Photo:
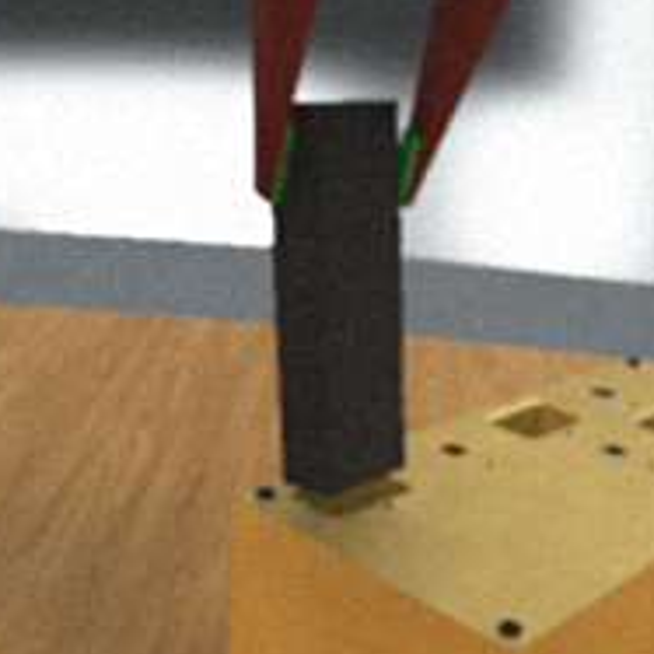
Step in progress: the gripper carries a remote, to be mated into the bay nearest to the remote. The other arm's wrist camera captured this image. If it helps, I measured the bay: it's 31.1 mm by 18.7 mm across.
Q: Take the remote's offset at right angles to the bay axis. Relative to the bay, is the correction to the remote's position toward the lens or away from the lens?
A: Away from the lens
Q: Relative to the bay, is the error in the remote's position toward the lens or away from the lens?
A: Toward the lens
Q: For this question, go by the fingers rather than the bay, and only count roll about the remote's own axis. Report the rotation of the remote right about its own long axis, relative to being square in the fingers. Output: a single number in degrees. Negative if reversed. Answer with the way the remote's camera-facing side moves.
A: 16
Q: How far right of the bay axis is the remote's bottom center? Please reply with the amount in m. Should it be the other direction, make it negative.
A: -0.0023
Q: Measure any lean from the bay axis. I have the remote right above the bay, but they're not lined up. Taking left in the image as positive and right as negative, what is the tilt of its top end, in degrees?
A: 7°
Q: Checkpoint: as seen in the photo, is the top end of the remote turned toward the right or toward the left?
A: left
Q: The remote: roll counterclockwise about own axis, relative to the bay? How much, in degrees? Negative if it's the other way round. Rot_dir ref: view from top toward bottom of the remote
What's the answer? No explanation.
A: 1
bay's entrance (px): (352, 488)
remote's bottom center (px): (344, 474)
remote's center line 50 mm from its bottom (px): (339, 282)
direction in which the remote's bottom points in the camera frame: [0.04, 0.95, 0.30]
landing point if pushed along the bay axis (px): (342, 497)
